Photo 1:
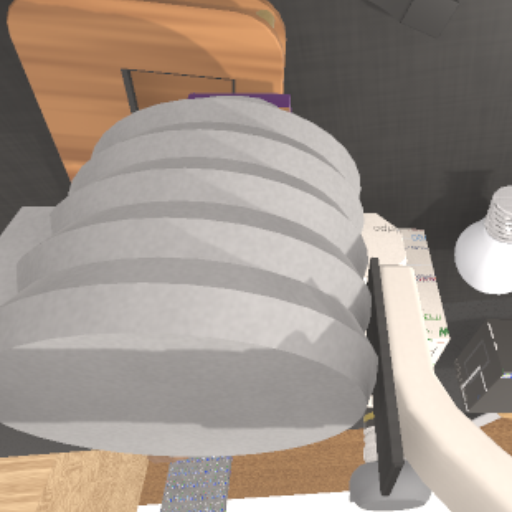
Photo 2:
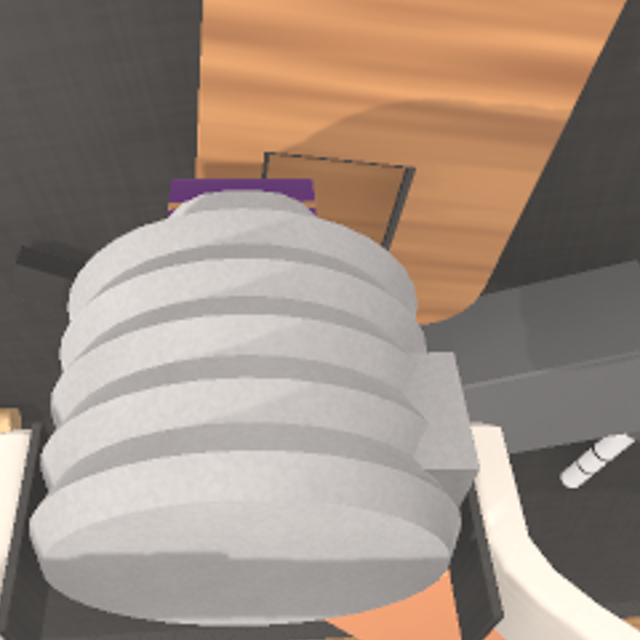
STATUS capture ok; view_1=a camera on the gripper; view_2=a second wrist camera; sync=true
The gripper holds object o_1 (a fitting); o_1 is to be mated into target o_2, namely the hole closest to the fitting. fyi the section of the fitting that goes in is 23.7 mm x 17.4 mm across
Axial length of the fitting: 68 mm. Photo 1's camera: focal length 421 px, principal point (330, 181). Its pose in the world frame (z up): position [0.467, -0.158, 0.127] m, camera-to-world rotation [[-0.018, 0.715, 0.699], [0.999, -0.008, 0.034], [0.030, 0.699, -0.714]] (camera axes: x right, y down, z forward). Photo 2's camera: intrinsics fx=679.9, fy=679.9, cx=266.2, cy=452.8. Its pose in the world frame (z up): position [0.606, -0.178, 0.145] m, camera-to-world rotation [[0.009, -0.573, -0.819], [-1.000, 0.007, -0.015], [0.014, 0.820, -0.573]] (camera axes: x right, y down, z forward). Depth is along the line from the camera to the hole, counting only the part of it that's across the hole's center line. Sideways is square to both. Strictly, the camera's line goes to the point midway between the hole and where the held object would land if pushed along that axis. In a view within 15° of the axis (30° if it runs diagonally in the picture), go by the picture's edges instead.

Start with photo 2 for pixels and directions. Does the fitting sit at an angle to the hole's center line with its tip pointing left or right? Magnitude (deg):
1° left
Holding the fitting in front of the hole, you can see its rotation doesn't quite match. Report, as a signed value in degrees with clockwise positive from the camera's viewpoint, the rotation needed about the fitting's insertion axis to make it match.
+6 degrees
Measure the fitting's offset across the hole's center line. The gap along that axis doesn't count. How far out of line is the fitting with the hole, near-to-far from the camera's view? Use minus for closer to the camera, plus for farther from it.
-2 mm
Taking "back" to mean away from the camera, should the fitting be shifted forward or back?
back
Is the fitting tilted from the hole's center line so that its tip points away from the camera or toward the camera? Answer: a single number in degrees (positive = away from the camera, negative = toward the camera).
-3
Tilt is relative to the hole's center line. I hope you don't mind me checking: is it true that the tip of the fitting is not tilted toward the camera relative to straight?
No
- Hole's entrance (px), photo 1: (183, 109)
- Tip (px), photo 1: (245, 122)
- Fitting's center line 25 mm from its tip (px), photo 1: (228, 189)
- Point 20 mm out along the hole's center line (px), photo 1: (163, 161)
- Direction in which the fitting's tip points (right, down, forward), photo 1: [-0.02, -0.66, 0.75]
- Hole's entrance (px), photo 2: (330, 210)
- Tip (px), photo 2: (242, 219)
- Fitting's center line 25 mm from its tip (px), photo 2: (244, 322)
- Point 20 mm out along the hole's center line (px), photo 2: (338, 283)
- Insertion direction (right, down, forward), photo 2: [-0.01, -0.82, 0.57]
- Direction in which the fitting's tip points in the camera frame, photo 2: [-0.03, -0.85, 0.53]
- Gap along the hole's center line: 4 mm
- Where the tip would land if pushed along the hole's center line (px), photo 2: (242, 204)
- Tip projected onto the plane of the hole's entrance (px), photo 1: (246, 112)
